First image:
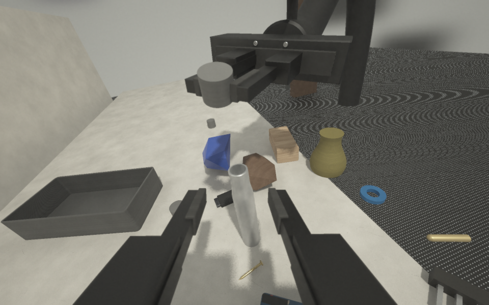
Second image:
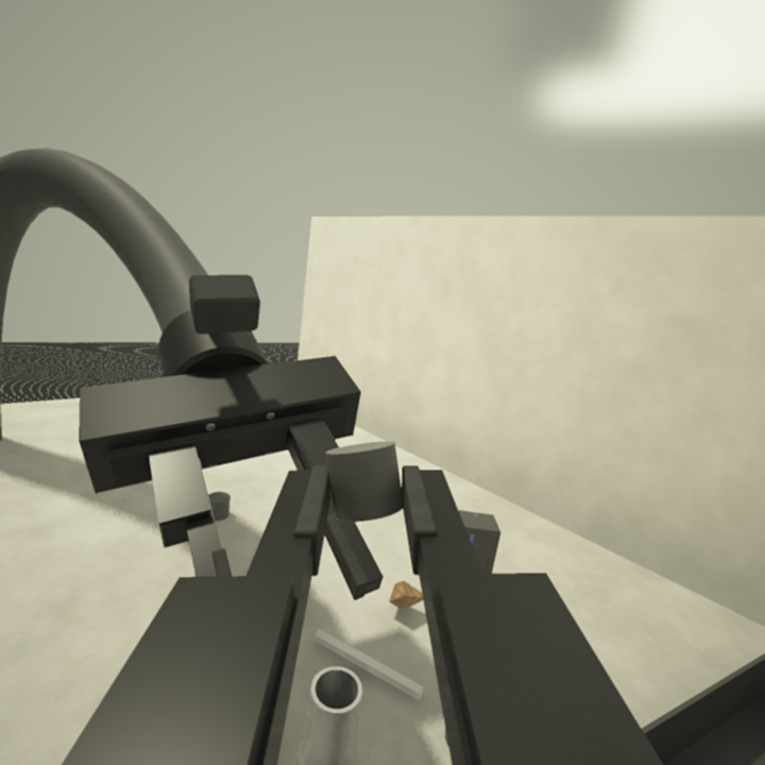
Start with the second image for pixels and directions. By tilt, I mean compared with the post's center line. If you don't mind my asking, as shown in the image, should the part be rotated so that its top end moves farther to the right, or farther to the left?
Its top end should move 16° farther to the right.

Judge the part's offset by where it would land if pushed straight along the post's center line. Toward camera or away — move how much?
3 mm toward the camera.

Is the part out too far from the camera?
Yes

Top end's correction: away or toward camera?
toward

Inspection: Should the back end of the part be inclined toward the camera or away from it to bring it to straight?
The back end should be inclined 14° toward the camera.

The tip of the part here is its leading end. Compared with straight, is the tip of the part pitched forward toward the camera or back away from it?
The tip is pitched forward toward the camera.

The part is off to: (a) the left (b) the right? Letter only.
b
